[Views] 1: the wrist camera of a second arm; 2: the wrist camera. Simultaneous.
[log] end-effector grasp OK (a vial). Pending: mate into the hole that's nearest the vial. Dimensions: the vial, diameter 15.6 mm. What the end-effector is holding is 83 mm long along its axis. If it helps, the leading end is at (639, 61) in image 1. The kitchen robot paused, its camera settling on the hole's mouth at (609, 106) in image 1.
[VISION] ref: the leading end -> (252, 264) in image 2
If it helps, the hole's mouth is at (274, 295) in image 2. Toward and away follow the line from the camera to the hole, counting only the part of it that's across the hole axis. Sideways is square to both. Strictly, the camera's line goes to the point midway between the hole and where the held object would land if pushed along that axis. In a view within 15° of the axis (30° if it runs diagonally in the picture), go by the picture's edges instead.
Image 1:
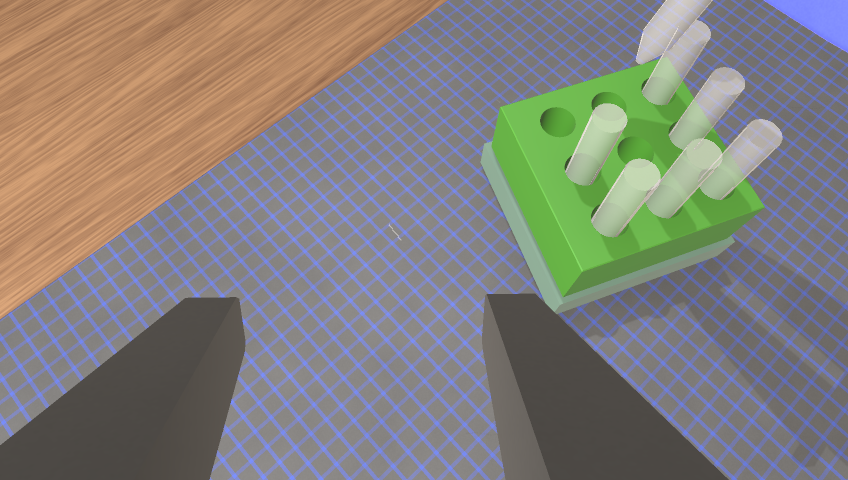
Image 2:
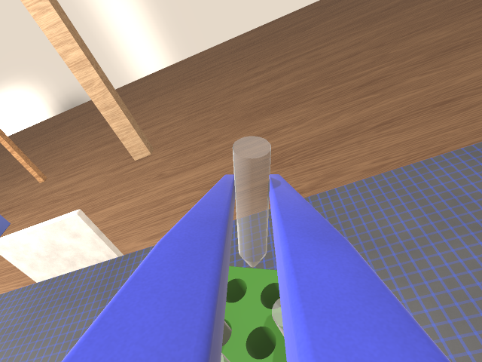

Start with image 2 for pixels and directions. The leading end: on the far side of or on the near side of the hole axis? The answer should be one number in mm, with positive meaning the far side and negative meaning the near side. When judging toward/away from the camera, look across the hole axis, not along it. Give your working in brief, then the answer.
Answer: Image 2: leading end at (252, 264), hole at (274, 295)
Image 1: leading end at (639, 61), hole at (609, 106)
Let g be the gap along the axis, d the offset away from image 2's camera, and s the offset to the right in image 2
s ≈ -1.8 mm
In image 2 it looks 20.4 mm out along the axis: 0.58 g + 0.82 d + 0.01 s = 20.4
In image 1 it looks 3.3 mm across the axis (right is positive): -1.0 d - 0.02 s = 3.3
Solving: g = 39.8 mm, d = -3.3 mm
=> -3.3
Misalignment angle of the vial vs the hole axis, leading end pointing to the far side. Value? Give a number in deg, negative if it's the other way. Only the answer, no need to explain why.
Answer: +12
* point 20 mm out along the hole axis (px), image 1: (620, 82)
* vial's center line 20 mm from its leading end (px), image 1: (666, 28)
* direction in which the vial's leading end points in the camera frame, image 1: [-0.32, 0.51, 0.80]
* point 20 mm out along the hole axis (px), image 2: (264, 278)
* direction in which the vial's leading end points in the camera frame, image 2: [0.03, 0.75, 0.66]
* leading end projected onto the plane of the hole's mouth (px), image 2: (273, 300)
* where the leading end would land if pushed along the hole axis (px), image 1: (613, 111)
